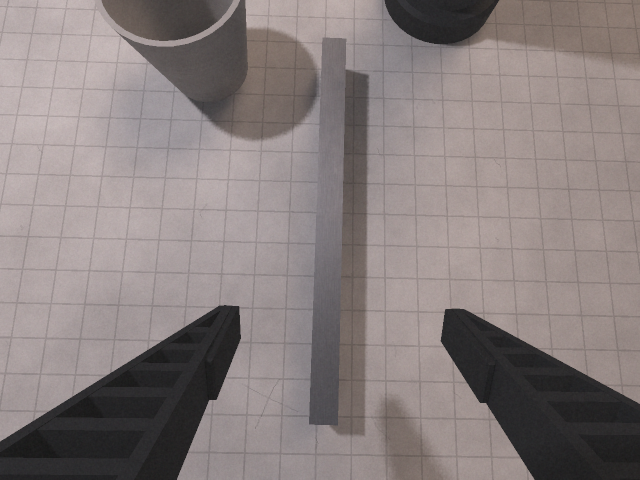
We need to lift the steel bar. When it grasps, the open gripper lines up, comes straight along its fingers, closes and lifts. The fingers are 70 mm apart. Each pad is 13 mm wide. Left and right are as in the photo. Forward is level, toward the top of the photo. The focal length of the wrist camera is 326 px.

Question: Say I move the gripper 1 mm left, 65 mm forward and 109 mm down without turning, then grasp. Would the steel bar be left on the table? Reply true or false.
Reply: false
